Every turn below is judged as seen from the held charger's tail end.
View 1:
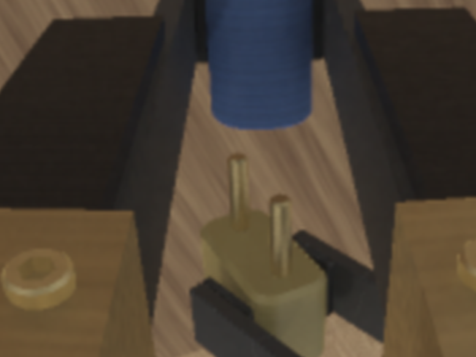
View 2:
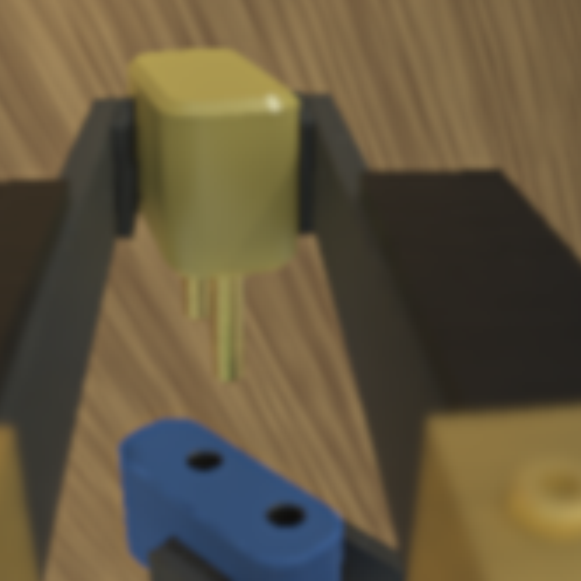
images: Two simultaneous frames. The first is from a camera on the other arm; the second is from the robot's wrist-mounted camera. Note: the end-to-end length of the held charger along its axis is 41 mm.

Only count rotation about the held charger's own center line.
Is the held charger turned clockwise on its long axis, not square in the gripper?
no
